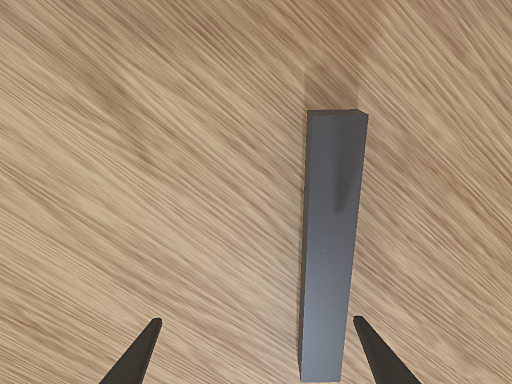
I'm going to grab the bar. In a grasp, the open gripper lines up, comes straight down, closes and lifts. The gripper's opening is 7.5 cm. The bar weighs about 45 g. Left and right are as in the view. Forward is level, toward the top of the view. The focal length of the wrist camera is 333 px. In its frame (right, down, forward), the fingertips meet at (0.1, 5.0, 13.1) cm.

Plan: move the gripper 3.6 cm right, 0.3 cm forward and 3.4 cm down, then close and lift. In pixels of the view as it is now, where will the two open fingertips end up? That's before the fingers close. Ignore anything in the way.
(254, 265) and (408, 264)

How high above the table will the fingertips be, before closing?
1.2 cm

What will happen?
It's held firmly, and lifts cleanly.

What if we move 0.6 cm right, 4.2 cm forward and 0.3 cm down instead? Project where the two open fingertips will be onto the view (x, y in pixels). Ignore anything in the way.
(169, 222) and (380, 220)

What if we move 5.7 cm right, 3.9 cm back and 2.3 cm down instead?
(296, 348) and (446, 346)
